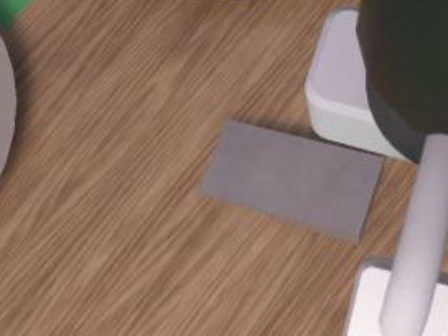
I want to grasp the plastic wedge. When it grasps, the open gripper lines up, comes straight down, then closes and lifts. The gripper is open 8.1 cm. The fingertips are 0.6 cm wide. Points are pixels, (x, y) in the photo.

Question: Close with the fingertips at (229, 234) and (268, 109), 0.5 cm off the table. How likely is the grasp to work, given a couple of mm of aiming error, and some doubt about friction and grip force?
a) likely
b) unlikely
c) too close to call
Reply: a
